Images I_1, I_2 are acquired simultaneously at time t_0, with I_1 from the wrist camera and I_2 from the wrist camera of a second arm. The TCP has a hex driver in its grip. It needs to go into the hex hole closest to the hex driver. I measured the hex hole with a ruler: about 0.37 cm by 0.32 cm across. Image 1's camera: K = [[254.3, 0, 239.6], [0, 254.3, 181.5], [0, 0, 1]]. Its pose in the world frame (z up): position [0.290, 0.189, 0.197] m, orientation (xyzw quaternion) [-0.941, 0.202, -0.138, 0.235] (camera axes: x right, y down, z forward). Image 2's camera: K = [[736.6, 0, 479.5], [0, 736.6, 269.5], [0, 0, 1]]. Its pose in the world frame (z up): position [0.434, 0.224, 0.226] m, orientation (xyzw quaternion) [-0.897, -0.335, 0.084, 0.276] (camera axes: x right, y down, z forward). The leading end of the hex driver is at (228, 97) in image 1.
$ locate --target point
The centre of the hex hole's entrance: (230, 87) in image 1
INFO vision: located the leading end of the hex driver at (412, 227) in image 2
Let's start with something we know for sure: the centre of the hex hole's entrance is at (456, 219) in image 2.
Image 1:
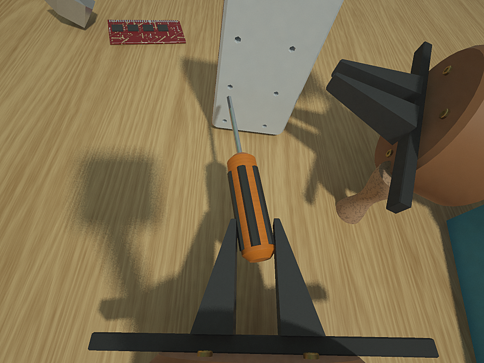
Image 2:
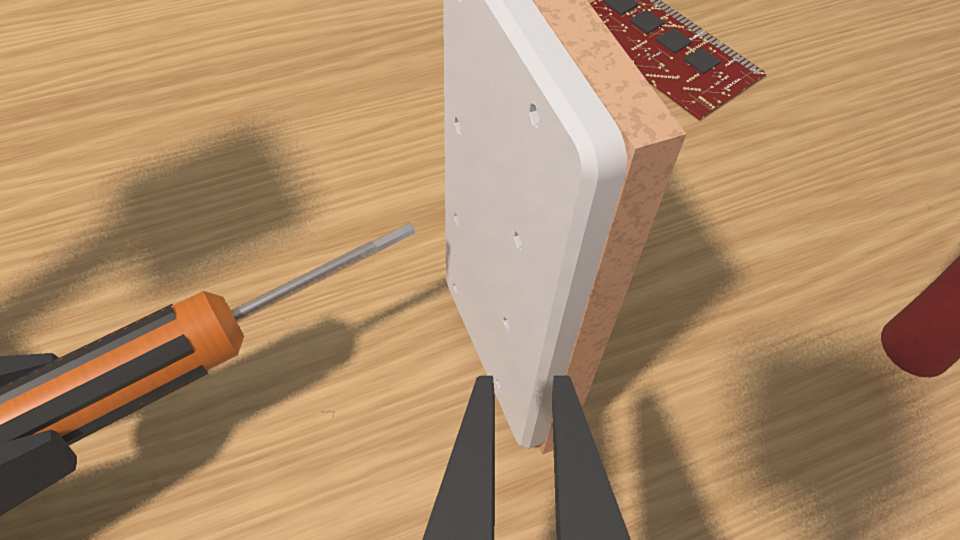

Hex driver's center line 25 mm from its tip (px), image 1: (234, 128)
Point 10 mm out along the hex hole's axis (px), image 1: (229, 97)
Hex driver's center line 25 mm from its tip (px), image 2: (315, 275)
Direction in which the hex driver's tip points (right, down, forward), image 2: [0.84, -0.45, 0.29]
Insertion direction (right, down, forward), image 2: [0.93, -0.29, 0.23]
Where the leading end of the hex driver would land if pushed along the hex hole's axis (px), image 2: (455, 215)
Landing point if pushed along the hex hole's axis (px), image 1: (229, 85)

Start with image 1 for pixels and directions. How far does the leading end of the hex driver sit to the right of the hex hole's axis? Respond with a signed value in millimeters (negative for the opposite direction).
0

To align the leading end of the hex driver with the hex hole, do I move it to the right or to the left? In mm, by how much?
0 mm

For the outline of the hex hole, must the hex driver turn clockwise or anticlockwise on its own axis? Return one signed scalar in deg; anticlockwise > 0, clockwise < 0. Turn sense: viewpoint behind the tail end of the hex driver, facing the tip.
-12

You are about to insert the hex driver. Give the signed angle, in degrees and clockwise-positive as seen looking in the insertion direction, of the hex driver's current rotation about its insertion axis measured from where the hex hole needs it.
-12°

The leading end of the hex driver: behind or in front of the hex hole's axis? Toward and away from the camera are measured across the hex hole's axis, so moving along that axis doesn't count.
In front

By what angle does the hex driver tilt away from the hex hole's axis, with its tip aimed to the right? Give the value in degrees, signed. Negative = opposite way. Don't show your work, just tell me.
-10

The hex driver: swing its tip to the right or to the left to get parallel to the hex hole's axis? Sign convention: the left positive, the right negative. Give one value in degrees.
-10

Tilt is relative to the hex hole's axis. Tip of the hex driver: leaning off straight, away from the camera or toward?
Toward

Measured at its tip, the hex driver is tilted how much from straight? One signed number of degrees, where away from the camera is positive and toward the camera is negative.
-3°

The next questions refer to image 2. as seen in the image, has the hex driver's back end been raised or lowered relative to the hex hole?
it's been lowered.

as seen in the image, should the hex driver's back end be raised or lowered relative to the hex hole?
it should be raised.
